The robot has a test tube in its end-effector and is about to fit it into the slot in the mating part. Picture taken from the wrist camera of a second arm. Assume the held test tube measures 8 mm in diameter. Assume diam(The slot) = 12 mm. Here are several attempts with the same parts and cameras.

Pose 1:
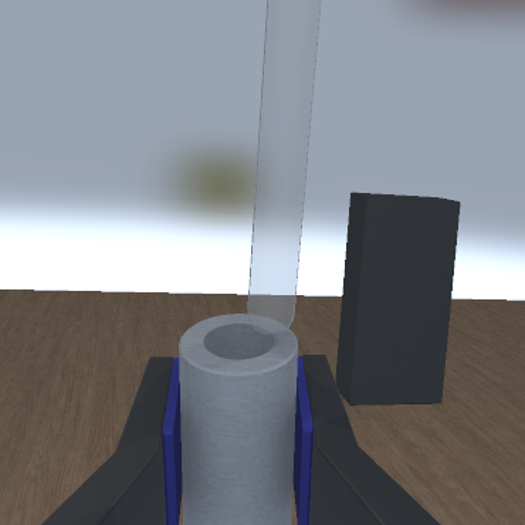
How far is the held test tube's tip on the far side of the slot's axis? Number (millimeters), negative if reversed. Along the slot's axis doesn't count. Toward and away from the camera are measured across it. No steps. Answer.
1.1
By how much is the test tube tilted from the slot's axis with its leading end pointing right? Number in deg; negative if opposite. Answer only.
-3
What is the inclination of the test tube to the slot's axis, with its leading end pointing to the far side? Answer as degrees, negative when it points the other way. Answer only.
-1
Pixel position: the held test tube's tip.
x=269, y=332

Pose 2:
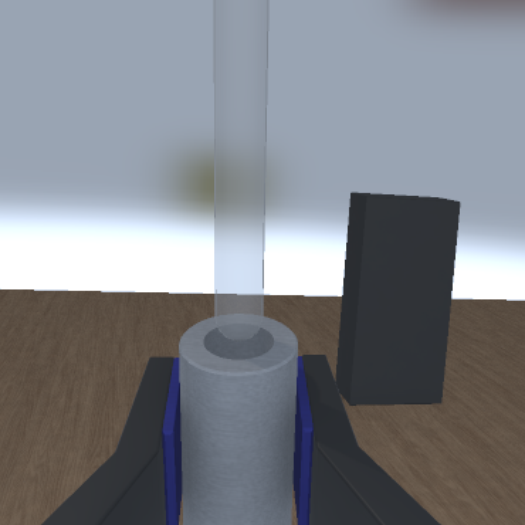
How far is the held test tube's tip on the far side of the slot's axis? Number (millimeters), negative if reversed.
0.0
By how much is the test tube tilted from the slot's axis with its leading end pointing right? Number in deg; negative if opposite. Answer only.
0
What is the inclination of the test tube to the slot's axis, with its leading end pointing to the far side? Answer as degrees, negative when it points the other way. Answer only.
0
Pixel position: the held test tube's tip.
x=238, y=337

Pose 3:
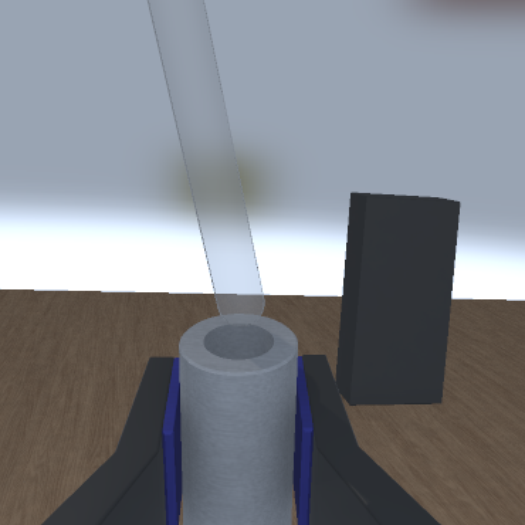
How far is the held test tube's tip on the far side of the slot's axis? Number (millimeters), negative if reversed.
1.9
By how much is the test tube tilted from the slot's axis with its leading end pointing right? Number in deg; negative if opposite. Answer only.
11
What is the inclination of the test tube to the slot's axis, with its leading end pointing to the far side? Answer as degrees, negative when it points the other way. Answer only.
2
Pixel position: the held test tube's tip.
x=245, y=322

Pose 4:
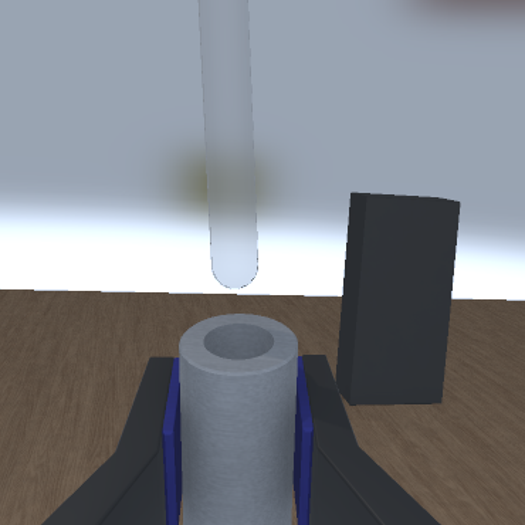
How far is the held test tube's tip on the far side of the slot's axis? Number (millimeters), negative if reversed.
3.8
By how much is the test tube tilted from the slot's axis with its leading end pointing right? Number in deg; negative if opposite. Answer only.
3
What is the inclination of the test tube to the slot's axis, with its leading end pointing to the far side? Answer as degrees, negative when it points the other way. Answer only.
-9
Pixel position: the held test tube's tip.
x=235, y=287

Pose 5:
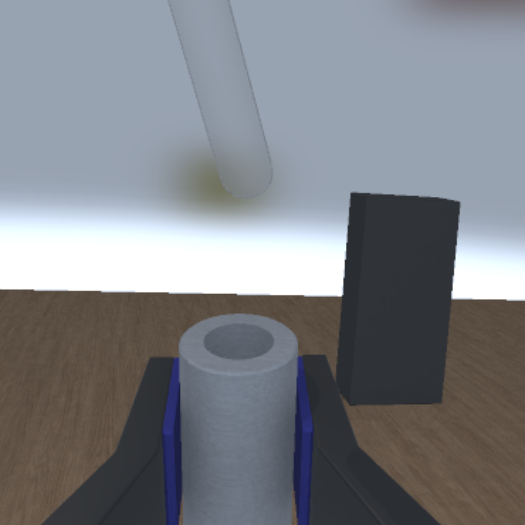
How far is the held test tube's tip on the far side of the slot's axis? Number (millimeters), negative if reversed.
-4.6
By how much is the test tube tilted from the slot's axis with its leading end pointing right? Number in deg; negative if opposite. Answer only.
15
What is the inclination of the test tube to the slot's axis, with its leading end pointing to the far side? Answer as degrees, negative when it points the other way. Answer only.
4
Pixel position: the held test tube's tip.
x=253, y=195

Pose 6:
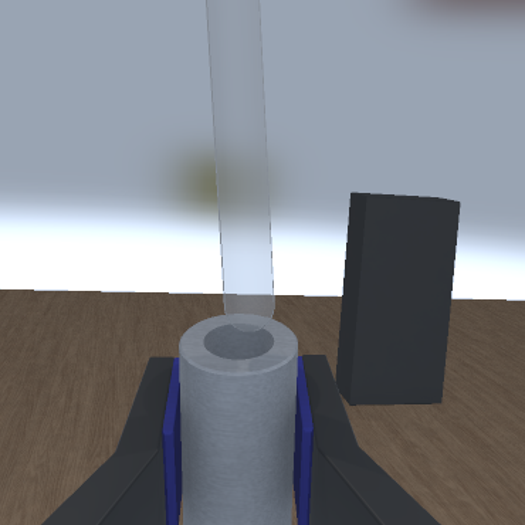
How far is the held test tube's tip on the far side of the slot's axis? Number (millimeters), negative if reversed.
-5.7
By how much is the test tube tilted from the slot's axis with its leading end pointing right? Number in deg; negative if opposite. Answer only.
4
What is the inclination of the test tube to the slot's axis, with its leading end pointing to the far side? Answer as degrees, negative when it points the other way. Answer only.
-9
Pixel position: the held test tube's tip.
x=250, y=329

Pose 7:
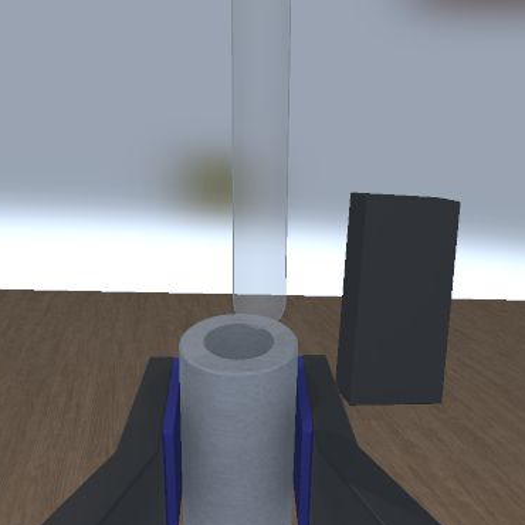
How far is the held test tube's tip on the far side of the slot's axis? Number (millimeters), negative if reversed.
-8.9
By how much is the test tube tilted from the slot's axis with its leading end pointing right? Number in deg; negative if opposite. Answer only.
1
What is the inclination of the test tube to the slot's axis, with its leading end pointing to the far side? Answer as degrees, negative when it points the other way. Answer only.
-2
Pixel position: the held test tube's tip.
x=259, y=325

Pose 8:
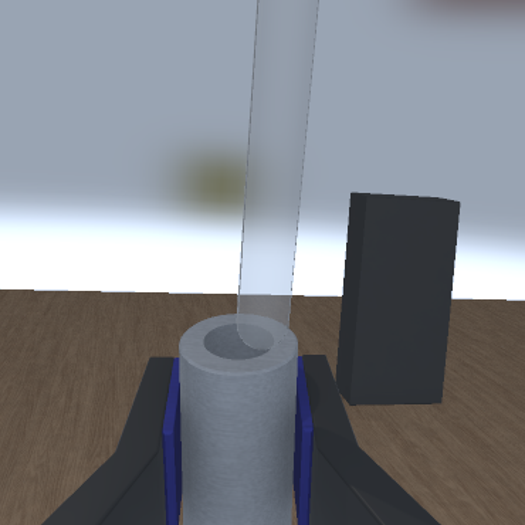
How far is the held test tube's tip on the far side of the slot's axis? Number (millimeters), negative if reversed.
-9.2
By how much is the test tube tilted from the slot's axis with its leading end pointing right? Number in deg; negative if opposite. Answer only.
-3
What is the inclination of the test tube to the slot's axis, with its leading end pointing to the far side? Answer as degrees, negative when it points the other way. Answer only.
2
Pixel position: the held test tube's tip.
x=260, y=345
